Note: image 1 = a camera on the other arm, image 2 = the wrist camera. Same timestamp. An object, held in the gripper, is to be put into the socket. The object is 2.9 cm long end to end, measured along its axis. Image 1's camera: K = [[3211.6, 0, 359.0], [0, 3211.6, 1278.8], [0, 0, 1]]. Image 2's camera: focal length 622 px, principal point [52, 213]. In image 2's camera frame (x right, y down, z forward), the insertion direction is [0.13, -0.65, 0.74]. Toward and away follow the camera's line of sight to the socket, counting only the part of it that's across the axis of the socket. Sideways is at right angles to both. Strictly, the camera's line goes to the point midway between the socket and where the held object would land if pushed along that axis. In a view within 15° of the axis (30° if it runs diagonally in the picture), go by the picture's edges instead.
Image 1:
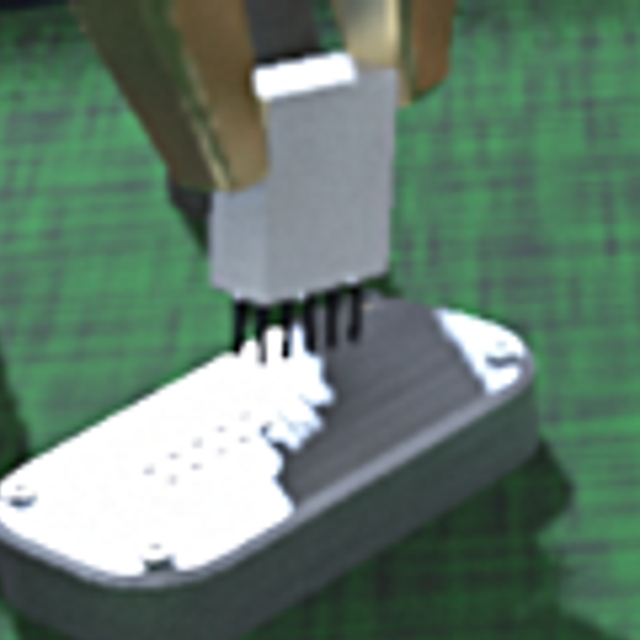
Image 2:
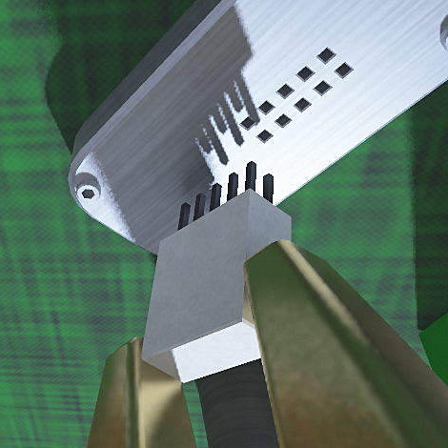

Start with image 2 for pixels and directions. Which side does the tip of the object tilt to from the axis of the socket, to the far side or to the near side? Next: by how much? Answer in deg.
6.7° to the near side

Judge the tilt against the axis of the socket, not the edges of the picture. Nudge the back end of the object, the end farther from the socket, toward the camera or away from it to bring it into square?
Toward the camera
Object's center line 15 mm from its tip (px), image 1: [302, 208]
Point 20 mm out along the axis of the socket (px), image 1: [184, 267]

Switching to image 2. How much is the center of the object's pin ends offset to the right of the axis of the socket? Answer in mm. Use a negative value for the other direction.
-12

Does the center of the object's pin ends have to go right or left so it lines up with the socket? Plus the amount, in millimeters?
12 mm right
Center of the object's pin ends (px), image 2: [225, 191]
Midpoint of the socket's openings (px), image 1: [209, 447]
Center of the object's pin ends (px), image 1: [296, 350]
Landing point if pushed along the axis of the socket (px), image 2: [223, 179]

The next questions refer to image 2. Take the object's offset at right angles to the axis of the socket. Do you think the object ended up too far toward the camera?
No

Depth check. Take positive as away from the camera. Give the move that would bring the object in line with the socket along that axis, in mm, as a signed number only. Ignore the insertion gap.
-12
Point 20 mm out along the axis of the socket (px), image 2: [321, 185]

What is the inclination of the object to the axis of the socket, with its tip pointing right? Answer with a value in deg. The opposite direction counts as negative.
9.5
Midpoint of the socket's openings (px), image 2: [293, 98]

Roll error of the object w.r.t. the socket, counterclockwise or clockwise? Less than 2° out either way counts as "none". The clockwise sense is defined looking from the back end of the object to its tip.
none
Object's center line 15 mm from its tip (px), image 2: [218, 269]
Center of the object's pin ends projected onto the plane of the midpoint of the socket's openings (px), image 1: [299, 377]

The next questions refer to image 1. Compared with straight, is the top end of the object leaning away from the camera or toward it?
Away

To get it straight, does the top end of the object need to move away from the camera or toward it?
Toward

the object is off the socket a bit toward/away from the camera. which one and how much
away, 13 mm

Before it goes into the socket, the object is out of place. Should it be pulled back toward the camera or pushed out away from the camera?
Pulled back
